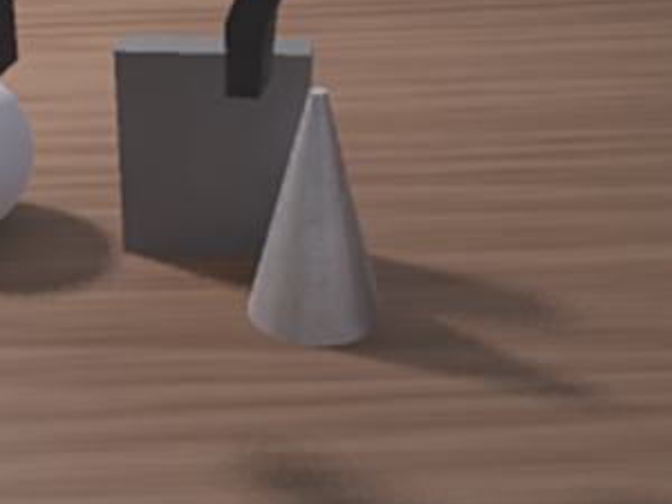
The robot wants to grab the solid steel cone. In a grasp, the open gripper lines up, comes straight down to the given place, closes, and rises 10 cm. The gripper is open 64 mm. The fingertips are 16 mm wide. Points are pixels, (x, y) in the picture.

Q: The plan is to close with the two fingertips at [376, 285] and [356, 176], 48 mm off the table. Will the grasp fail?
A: Yes.
